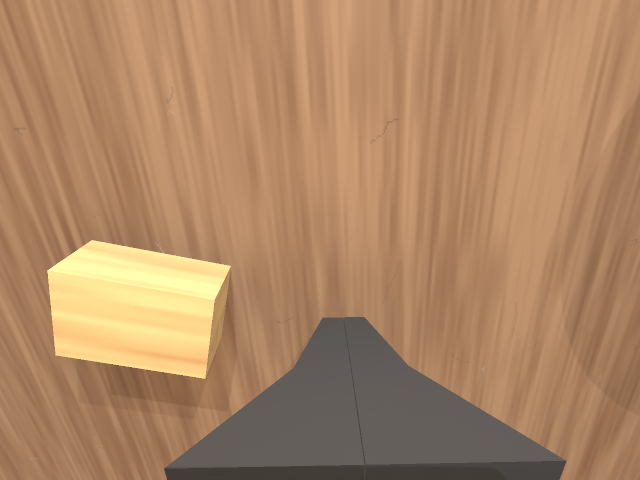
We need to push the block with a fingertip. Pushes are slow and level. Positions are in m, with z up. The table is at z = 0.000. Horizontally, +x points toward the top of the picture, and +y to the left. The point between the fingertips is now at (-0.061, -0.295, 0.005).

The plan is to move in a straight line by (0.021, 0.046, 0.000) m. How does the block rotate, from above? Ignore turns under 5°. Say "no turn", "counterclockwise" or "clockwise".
counterclockwise
